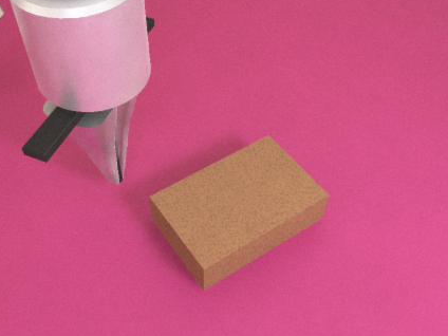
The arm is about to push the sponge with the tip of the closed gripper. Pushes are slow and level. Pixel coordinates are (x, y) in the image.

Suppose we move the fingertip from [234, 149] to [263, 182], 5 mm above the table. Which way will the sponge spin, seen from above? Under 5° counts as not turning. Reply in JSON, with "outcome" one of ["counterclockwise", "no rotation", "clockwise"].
{"outcome": "clockwise"}
